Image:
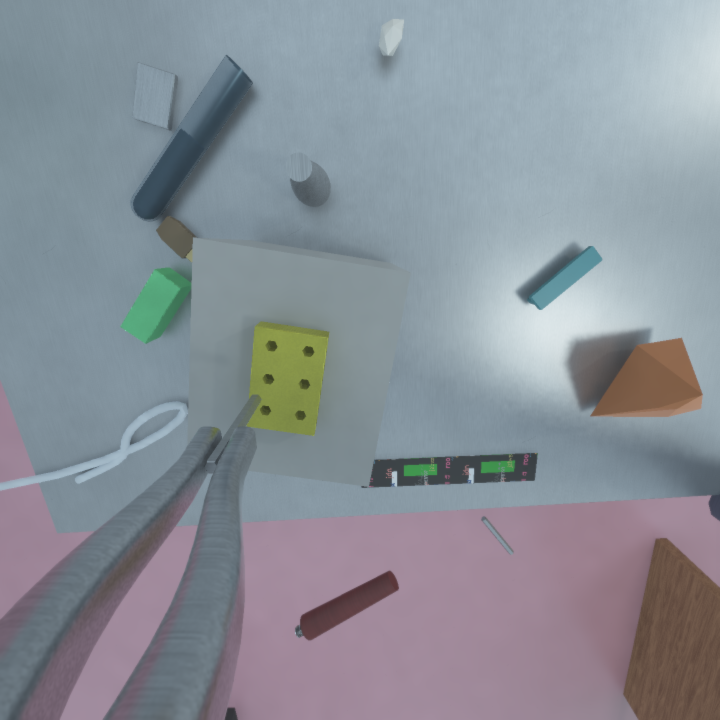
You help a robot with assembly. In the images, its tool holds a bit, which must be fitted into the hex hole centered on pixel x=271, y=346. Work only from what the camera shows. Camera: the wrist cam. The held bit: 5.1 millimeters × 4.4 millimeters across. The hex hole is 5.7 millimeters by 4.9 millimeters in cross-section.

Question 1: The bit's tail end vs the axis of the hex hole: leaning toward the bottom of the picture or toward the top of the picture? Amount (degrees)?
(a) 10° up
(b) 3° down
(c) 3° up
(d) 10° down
b

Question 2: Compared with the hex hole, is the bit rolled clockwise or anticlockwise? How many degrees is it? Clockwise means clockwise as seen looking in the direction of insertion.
Anticlockwise, 8°

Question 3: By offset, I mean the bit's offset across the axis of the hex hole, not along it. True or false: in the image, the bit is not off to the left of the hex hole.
False

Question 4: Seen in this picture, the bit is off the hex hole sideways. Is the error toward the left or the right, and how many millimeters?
Toward the left, 3.5 mm

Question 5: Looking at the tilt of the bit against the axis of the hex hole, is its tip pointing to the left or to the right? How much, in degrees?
Right, 3°

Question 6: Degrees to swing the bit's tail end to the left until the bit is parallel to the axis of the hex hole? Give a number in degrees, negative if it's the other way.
-3

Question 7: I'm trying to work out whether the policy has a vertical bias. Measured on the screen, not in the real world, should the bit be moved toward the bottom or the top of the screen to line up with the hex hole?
Top

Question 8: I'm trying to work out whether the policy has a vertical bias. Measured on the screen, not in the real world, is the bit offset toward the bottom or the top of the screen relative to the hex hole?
Bottom
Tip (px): [256, 398]
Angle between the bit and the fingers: 4°
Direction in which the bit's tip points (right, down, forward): [0.05, -0.36, 0.93]
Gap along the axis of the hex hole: 19.6 mm
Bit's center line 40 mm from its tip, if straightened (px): [225, 448]
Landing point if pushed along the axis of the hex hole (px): [266, 382]
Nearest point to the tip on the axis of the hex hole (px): [261, 358]
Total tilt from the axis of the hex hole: 4°
